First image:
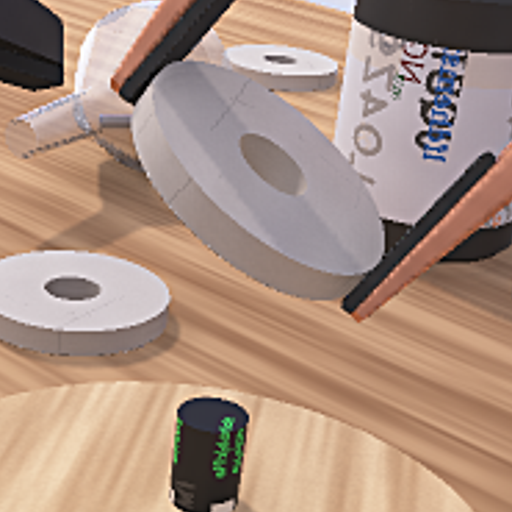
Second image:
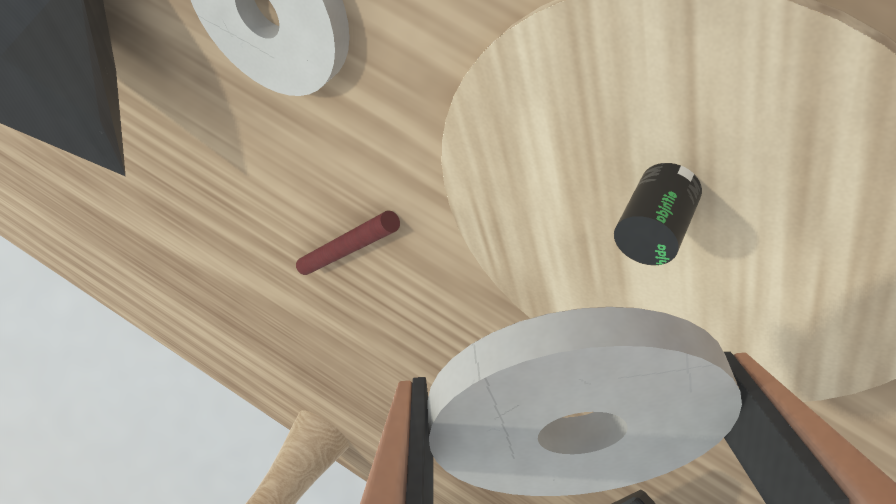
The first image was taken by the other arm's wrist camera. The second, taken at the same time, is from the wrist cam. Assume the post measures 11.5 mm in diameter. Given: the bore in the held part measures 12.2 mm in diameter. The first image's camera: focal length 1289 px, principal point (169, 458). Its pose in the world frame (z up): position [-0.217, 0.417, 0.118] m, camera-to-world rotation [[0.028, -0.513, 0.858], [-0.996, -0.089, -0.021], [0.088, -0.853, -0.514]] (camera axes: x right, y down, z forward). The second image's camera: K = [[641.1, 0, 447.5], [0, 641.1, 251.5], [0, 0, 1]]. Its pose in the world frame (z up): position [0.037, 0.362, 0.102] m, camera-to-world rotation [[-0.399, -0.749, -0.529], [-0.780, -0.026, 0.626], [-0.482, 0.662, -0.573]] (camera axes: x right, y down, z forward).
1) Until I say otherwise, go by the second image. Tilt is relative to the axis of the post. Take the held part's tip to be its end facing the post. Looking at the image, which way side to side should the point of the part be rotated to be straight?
Right
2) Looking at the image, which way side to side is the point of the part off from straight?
Left
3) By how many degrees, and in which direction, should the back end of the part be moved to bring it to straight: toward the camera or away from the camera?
5°, away from the camera
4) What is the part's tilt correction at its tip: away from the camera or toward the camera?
The tip needs 5° toward the camera.
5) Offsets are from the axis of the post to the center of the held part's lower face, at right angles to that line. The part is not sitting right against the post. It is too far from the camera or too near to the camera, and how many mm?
Too near to the camera, by 2.8 mm.
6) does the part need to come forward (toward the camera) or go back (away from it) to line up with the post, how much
back, 2.8 mm
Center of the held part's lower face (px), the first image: (249, 192)
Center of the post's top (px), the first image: (213, 414)
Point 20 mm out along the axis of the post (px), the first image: (227, 299)
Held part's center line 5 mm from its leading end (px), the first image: (270, 168)
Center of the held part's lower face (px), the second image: (574, 396)
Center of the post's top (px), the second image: (645, 241)
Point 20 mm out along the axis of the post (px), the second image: (607, 323)
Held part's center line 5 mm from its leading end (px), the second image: (581, 428)
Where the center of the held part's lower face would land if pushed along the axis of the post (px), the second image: (651, 231)
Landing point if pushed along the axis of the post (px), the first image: (223, 408)
